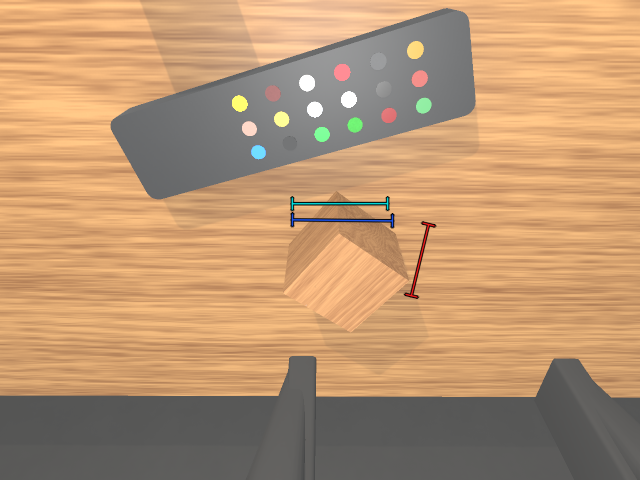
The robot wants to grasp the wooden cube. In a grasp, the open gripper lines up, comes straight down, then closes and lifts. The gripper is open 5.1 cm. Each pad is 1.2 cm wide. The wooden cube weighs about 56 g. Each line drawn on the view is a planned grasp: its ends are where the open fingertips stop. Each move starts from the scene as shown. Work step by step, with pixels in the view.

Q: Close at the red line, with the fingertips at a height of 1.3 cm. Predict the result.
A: Open fingertips: (411, 295) and (428, 224)
Way in: clear.
Between the pads: nothing. They close 0.8 cm to the side of it.
Answer: The fingers miss it, and close on air.

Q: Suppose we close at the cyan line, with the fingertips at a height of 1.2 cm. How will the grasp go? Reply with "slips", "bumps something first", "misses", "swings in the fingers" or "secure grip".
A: Open fingertips: (292, 203) and (387, 203)
Way in: clear.
The fingers overlap it by 3.3 cm from their tips.
They meet a corner or a slope.
That's too steep for friction to hold.
Answer: slips
